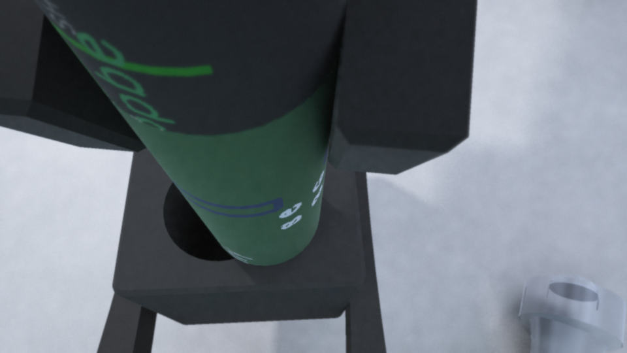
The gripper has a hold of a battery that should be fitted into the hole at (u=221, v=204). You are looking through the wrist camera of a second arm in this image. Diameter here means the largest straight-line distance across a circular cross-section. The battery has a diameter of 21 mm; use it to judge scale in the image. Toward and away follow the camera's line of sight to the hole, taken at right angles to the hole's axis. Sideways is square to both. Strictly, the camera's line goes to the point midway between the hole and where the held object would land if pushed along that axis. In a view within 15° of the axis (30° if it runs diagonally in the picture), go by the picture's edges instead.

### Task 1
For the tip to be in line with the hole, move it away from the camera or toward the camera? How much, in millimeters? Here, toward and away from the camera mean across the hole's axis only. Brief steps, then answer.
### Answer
Tip at (265, 212), hole at (221, 204)
Gap along the axis ≈ 1.5 mm
Pushed straight in, it lands at (266, 214)
Its miss has a component of 24.5 px toward the camera
Scale that way ≈ 4.61 px/mm
Offset = 24.5 / 4.61 = 5.3 mm
Answer: away, 5.3 mm

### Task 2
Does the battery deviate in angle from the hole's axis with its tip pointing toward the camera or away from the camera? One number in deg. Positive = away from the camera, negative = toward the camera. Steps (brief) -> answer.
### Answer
If it were straight, the battery would be seen about 22° from end-on
It's seen about 19° from end-on
Its tail end leans 22 - 19 = 3° toward the camera, so its tip points away from the camera
Answer: 3

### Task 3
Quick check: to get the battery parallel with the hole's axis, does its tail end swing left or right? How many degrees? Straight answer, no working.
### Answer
right, 1 degree
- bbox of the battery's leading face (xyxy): [212, 163, 319, 265]
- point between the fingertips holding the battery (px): (217, 149)
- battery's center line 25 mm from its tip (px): (251, 156)
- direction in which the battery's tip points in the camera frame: [-0.01, 0.39, 0.92]
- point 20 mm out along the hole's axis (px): (199, 155)
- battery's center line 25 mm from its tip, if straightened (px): (252, 147)
